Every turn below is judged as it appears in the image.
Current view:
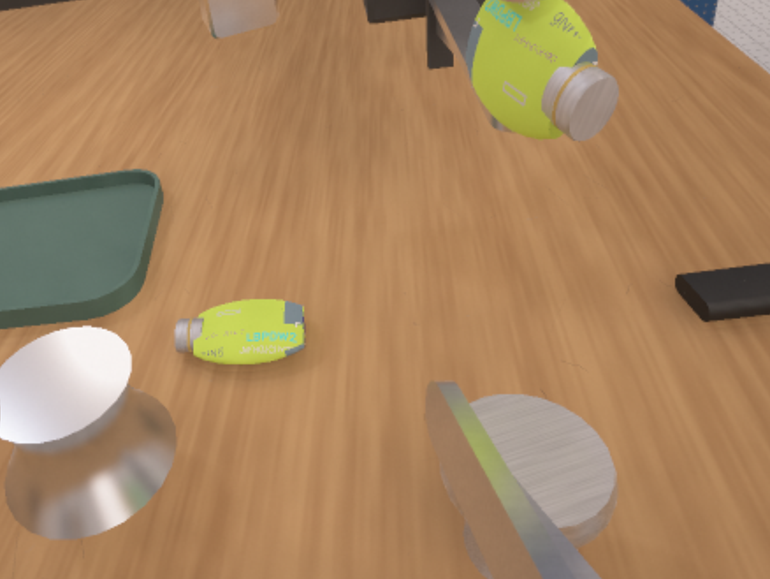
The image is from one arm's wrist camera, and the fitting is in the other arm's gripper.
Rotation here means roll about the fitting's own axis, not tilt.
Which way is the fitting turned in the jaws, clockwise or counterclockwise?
Clockwise
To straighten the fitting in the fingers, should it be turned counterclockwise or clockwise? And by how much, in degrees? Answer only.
Counterclockwise, 17.3°
